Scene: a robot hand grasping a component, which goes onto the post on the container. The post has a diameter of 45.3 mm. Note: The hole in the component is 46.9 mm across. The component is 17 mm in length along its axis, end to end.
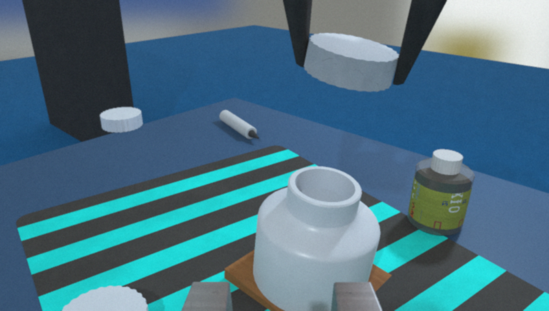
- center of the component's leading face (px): (347, 74)
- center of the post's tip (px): (325, 184)
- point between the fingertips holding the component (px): (348, 73)
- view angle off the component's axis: 73 degrees
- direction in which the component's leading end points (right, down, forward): [-0.16, 0.85, 0.50]
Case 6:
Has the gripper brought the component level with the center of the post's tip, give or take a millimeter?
no
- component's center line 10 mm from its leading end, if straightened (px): (350, 57)
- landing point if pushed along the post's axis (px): (330, 168)
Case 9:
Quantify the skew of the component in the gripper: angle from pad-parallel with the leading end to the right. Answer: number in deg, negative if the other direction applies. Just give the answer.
-4
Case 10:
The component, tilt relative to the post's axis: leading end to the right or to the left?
left
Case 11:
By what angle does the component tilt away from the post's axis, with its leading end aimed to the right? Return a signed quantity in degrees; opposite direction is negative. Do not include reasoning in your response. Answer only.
-4
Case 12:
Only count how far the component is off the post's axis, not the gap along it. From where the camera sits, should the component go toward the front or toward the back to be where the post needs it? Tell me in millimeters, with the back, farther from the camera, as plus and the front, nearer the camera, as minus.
-20.8 mm
